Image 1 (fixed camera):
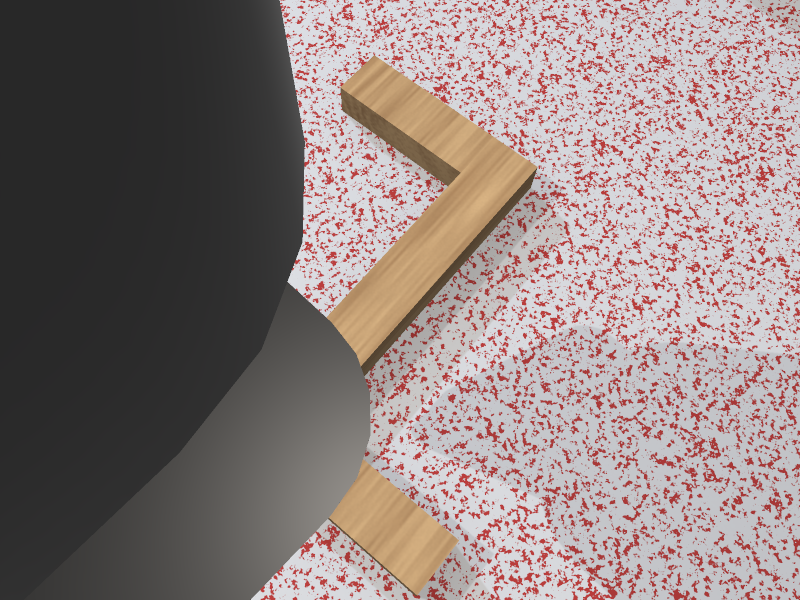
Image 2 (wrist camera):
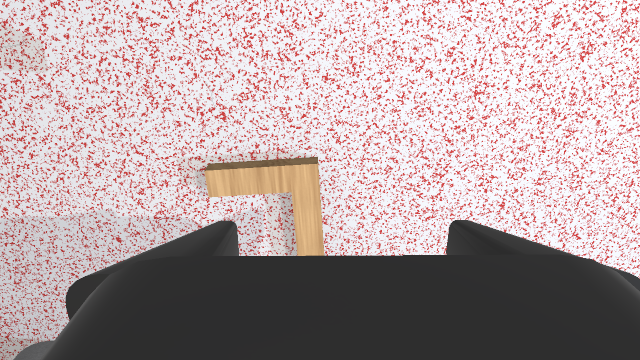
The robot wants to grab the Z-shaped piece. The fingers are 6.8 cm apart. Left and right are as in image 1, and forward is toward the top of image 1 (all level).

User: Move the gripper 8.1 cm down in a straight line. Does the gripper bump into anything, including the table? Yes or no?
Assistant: No
